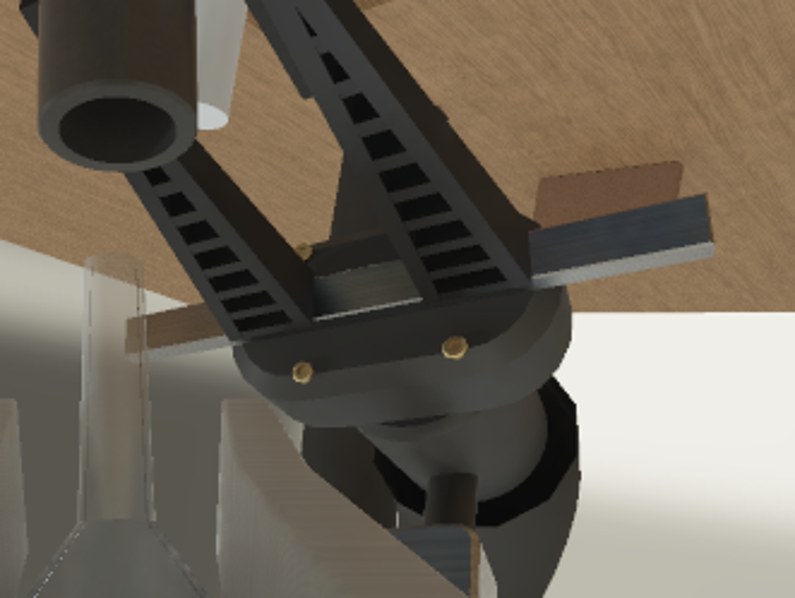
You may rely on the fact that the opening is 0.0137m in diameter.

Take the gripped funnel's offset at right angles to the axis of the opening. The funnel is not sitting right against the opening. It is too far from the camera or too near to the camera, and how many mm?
Too far from the camera, by 9.5 mm.

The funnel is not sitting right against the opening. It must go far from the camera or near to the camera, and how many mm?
Near to the camera, by 9.5 mm.
